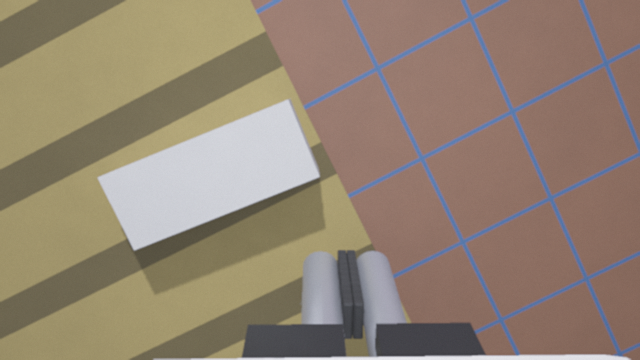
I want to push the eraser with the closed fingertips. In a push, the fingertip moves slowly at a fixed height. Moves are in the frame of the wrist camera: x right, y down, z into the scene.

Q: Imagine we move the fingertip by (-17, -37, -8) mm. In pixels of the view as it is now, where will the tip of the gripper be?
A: (286, 137)

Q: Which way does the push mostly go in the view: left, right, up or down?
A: up

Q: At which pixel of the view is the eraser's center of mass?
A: (213, 173)

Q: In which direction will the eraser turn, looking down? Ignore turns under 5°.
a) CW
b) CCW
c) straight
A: b
